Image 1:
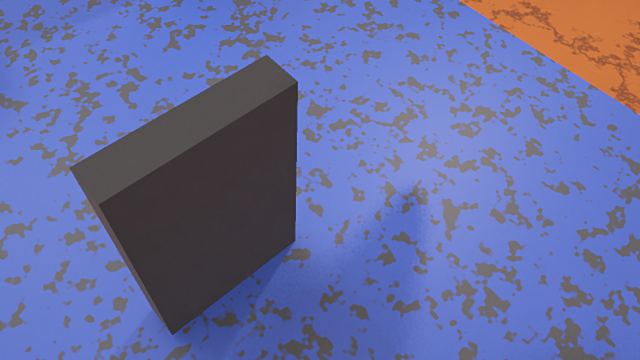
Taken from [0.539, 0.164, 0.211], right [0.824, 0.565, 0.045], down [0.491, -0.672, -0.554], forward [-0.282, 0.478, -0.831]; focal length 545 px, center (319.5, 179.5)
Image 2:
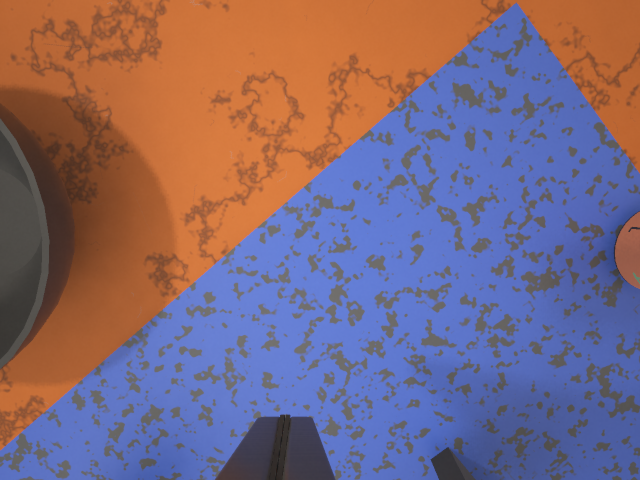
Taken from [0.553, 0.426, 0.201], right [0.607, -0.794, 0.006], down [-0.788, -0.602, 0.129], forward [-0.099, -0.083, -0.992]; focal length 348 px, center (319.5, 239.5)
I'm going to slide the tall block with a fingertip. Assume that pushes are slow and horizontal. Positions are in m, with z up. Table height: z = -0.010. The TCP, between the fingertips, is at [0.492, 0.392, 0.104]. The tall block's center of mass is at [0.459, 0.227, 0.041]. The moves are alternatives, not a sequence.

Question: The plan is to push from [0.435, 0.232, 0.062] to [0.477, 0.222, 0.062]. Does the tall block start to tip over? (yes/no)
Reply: yes

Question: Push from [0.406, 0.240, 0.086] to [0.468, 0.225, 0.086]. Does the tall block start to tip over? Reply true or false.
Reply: true

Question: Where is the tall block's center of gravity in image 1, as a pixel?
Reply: [213, 214]
